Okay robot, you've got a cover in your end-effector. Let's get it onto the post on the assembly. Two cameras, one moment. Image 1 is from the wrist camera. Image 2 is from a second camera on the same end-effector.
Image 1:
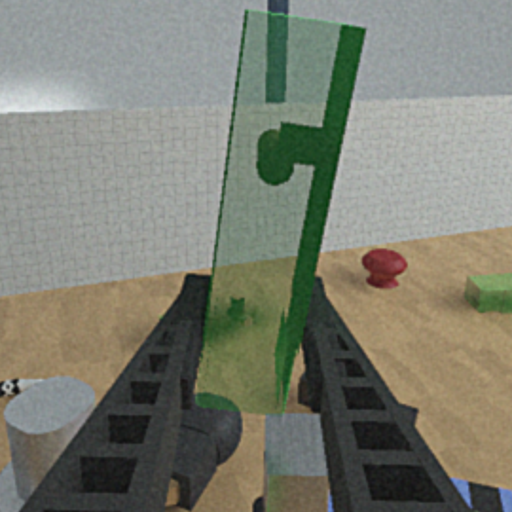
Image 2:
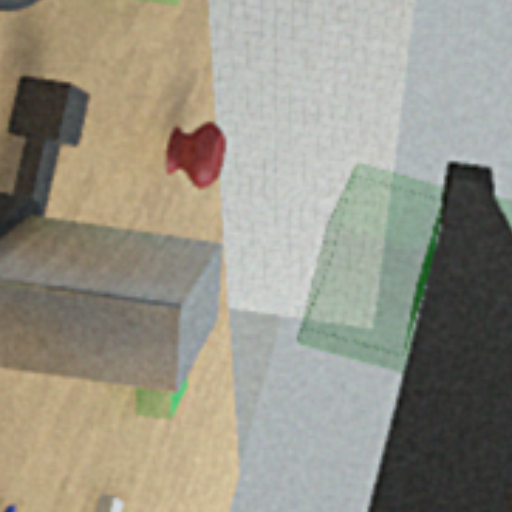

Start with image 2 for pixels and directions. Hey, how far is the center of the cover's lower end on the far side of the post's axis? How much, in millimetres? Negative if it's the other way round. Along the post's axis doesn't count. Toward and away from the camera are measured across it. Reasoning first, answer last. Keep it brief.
Image 2: leading end at (328, 246), post at (201, 313)
Image 1: leading end at (241, 375), post at (295, 442)
Let g be the gap along the axis, d the offset away from image 2's camera, and s the offset downward in image 2
s ≈ -12.2 mm
In image 2 it looks 15.5 mm out along the axis: 0.97 g + 0.23 d + 0.01 s = 15.5
In image 1 it looks 12.9 mm out along the axis: 0.74 g + 0.61 d - 0.28 s = 12.9
Solving: g = 17.4 mm, d = -5.6 mm
Final answer: -5.6
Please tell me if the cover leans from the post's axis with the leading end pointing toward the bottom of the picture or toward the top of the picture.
up
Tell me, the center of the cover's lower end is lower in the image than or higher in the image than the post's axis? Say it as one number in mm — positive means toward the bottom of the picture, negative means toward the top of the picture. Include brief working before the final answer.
Leading end at (328, 246), post at (201, 313)
Gap along the axis ≈ 17.3 mm
Pushed straight on, it lands at (209, 229)
Its miss has a component of 85.3 px toward the top of the picture
Scale that way ≈ 7.01 px/mm
Offset = 85.3 / 7.01 = 12.2 mm
Final answer: -12.2
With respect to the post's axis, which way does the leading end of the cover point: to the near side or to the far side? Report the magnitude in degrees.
near side, 2°
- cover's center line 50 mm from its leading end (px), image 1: (275, 168)
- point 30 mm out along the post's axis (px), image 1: (301, 332)
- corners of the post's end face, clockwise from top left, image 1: (265, 412), (321, 414), (331, 476), (266, 474)
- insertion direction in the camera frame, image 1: [-0.01, 0.95, 0.32]
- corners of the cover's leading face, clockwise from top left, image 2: (357, 159), (330, 263), (295, 347), (327, 224)
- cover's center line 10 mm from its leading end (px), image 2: (395, 265)
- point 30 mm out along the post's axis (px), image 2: (402, 342)
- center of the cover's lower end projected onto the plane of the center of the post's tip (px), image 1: (240, 435)
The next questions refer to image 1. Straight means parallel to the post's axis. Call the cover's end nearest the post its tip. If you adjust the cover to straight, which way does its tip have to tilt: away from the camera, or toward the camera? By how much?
Toward the camera, 2 degrees
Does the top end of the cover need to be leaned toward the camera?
No
